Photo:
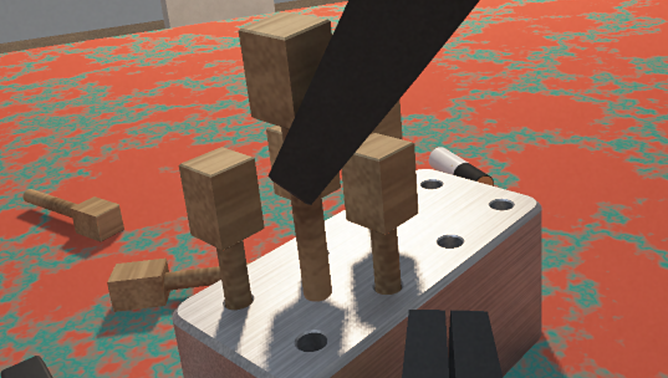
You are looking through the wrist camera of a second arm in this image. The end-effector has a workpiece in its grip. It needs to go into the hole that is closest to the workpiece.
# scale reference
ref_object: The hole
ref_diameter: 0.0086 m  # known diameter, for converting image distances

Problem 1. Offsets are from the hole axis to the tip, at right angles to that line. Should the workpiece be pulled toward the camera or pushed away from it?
pulled
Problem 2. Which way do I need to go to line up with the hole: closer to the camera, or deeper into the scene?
Closer to the camera.
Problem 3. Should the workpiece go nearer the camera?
Yes
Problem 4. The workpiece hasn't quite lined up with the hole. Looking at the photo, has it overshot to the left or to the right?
It has overshot to the right.
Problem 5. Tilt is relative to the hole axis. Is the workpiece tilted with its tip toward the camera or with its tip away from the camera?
It's tilted 6° with its tip away from the camera.
